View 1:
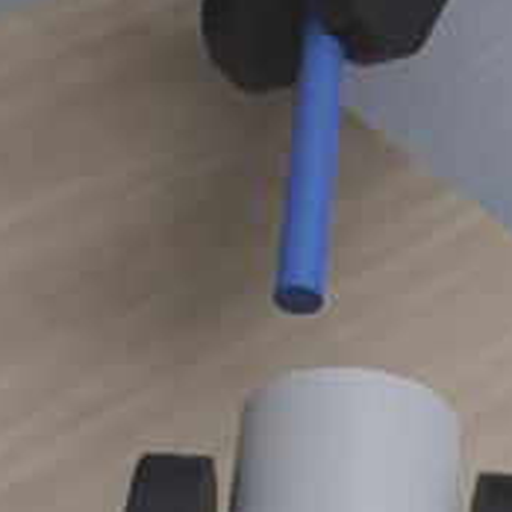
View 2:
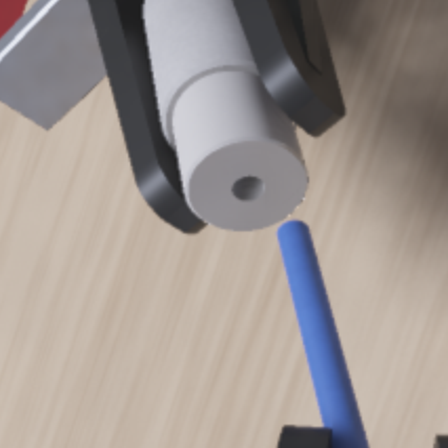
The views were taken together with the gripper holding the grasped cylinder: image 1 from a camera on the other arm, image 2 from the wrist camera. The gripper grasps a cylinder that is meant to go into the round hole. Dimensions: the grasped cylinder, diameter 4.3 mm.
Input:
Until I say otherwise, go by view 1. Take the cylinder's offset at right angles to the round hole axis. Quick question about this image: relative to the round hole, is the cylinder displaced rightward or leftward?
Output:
It's displaced leftward.
